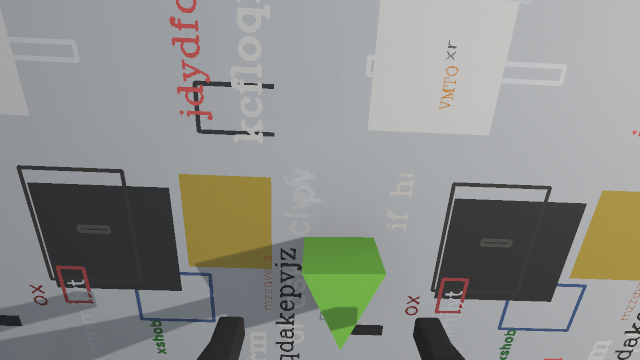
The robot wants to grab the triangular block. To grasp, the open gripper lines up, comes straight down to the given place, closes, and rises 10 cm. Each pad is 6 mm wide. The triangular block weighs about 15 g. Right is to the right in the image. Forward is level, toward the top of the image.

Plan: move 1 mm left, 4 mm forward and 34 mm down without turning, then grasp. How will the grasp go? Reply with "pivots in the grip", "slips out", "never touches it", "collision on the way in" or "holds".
holds

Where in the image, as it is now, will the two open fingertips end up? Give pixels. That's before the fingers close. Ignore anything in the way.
(258, 260) and (390, 261)

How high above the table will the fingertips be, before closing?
8 mm
